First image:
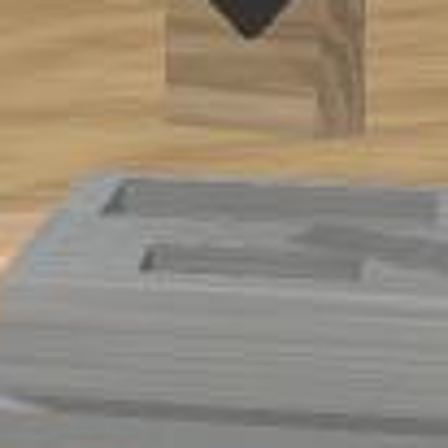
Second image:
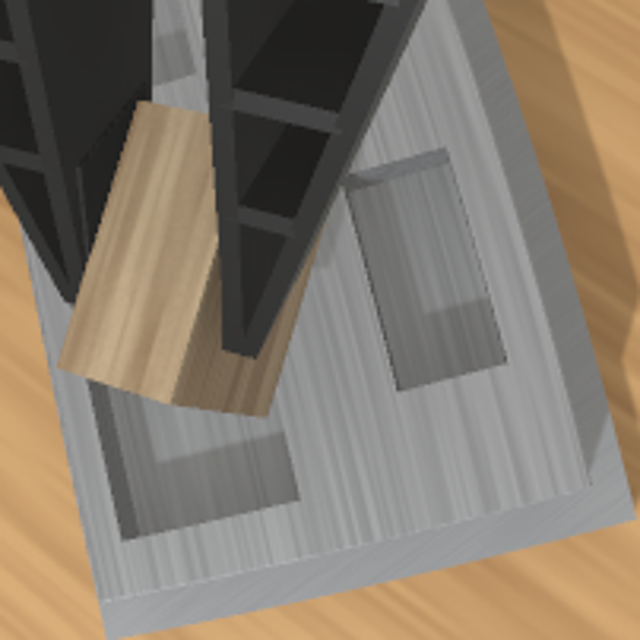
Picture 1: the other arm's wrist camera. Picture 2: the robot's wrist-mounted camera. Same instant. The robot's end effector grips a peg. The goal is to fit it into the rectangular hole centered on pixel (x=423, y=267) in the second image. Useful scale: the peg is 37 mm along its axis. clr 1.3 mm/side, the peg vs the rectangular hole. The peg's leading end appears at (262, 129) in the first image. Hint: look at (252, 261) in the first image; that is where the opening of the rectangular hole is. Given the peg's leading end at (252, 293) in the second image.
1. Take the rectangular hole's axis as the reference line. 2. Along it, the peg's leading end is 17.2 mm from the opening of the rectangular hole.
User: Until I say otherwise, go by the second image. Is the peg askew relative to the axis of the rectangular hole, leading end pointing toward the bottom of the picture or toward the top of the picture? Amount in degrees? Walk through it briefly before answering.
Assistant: Leading end at (252, 293)
30 mm back along its center line: (174, 257)
If it were straight, that would be at (197, 251)
The difference has a component of 4.1 px toward the bottom of the picture
At about 8.14 px/mm, that's 4.1 / 8.14 = 0.5 mm
Its rear end leans asin(0.5 / 30) = 1° that way, so its leading end points toward the top of the picture
So: 1° up

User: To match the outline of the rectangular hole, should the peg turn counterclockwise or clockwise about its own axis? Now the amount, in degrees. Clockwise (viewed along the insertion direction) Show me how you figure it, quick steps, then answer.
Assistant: Across its leading end, its midline runs from (219, 403) to (284, 184)
Matched to the rectangular hole, that would run from (279, 404) to (226, 187)
So it's rolled about 31° clockwise
So: 31° counterclockwise

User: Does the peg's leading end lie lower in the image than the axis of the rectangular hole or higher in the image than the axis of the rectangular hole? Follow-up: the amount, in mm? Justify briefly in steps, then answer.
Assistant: Leading end at (252, 293), rectangular hole at (423, 267)
Gap along the axis ≈ 17.2 mm
Pushed straight in, it lands at (275, 311)
Its miss has a component of 37.2 px toward the bottom of the picture
Scale that way ≈ 6.24 px/mm
Offset = 37.2 / 6.24 = 6.0 mm
So: 6.0 mm lower
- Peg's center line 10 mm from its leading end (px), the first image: (263, 72)
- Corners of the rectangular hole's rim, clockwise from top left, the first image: (152, 243), (363, 253), (359, 281), (136, 270)
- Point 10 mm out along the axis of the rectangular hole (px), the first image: (252, 200)
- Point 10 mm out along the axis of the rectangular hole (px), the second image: (418, 254)
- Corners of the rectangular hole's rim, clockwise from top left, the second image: (340, 176), (446, 146), (507, 363), (397, 392)
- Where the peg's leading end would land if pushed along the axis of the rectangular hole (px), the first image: (261, 226)
